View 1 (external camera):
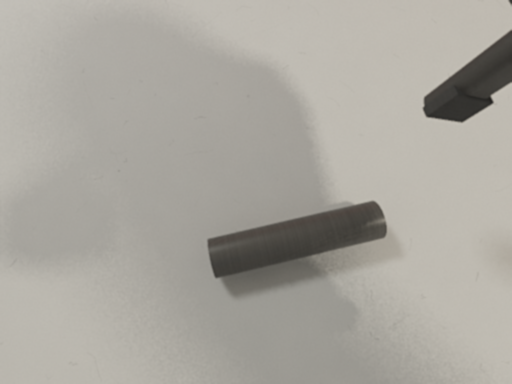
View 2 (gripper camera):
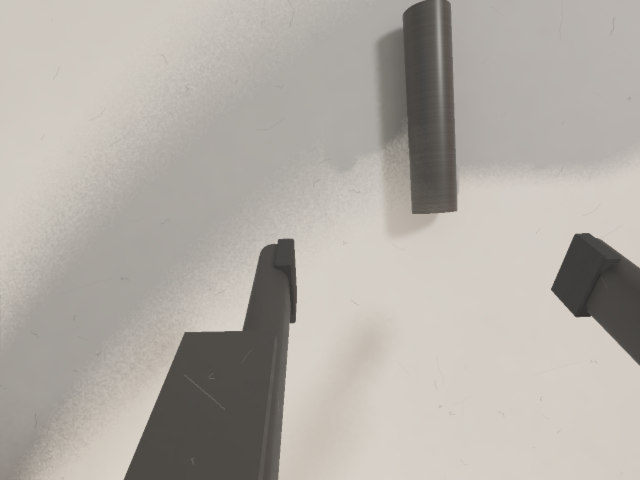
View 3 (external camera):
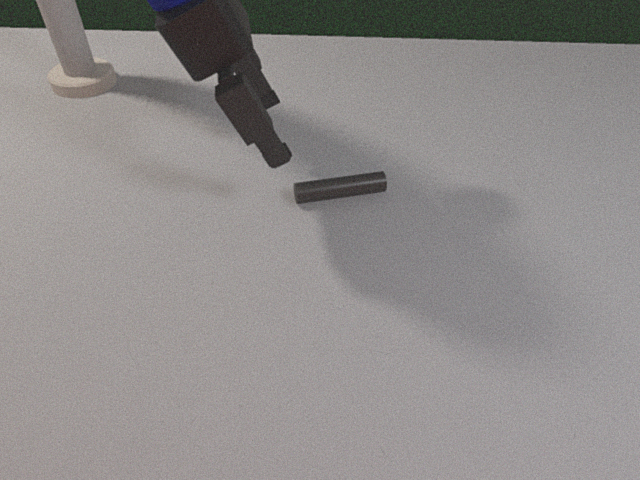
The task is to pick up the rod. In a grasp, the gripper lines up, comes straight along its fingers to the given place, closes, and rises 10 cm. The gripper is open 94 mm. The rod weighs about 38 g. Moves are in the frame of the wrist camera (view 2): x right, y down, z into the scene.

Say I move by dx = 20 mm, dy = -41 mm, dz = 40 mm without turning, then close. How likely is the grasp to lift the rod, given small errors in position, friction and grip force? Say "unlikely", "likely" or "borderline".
unlikely
